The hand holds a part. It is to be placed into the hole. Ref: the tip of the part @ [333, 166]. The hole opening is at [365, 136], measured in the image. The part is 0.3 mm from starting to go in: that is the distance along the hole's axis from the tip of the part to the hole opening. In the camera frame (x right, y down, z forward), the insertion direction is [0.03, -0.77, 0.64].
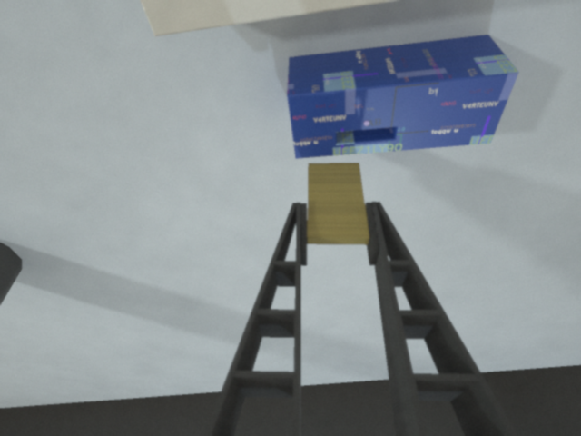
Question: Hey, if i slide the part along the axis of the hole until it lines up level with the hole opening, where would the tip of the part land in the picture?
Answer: [333, 165]
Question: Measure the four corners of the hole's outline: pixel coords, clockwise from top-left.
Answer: [336, 132], [396, 127], [394, 139], [336, 144]
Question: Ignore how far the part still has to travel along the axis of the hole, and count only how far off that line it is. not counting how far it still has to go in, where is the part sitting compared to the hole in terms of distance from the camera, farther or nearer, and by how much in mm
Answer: farther, 12 mm
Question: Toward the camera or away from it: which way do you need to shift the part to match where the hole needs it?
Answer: Toward
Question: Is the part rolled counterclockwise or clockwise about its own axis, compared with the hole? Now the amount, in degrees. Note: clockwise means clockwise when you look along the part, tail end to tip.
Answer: Clockwise, 4°
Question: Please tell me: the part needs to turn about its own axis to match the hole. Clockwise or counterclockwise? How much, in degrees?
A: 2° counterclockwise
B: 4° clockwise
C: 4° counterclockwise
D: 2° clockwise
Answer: C
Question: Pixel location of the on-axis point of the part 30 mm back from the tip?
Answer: [336, 222]
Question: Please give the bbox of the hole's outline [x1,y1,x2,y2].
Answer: [336, 127, 396, 144]
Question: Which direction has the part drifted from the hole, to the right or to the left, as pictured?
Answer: It has drifted to the left.
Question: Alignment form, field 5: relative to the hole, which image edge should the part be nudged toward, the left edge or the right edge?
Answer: Right edge
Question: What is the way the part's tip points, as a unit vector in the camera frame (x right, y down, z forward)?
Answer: [0.05, -0.77, 0.64]
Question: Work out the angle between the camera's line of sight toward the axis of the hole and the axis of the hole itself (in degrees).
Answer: 37°
